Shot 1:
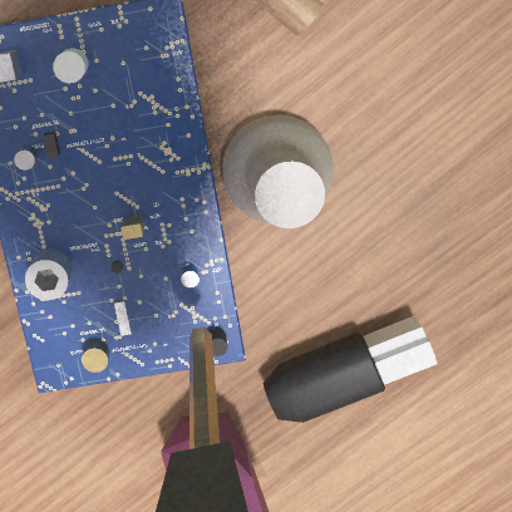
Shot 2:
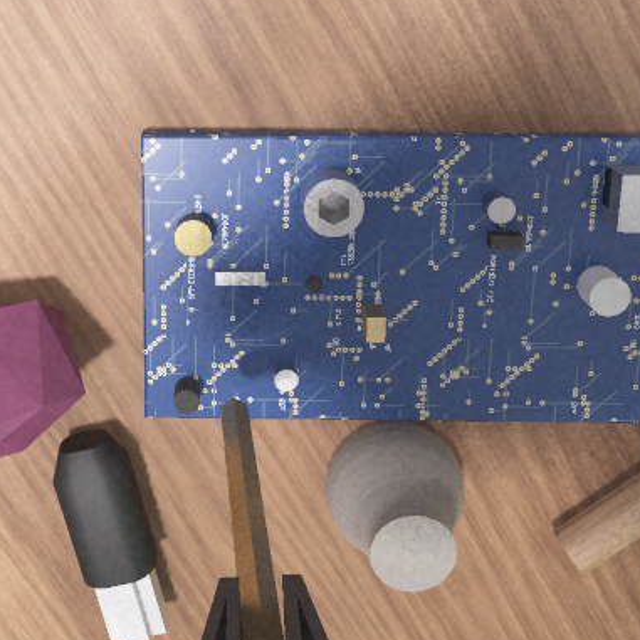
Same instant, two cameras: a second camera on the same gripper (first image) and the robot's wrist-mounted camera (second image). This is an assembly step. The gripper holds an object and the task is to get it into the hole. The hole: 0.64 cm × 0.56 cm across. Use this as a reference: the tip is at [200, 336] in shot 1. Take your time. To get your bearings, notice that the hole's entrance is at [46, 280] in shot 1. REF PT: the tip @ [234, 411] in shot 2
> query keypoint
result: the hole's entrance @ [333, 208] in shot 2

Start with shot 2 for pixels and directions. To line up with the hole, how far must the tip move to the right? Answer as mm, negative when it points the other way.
23
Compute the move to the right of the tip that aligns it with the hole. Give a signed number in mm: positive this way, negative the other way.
23
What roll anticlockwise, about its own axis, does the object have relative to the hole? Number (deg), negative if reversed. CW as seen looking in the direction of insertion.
3.6
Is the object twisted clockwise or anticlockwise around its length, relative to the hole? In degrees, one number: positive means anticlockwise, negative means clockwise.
3.6
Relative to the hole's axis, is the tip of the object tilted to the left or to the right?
left
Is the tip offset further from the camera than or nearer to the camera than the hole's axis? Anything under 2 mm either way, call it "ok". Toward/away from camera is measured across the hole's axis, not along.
further
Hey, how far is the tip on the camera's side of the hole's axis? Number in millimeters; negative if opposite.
-33
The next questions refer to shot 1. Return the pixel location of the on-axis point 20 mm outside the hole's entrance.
[31, 315]
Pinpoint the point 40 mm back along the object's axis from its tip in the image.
[203, 425]
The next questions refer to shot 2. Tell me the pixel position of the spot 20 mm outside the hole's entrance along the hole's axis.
[346, 241]
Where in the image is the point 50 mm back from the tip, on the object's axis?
[255, 581]
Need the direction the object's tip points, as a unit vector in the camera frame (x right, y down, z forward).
[-0.03, -0.24, 0.97]
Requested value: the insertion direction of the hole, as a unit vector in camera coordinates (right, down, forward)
[0.02, -0.24, 0.97]
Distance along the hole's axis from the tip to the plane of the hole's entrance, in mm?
8 mm
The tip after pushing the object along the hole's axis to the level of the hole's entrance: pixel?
[233, 391]
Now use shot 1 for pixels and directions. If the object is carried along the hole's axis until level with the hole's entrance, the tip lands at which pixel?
[199, 321]
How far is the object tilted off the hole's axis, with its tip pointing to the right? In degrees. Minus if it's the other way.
1.2
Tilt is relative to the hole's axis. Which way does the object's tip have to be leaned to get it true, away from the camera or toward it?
Toward
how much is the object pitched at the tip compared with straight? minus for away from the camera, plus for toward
-2.6°
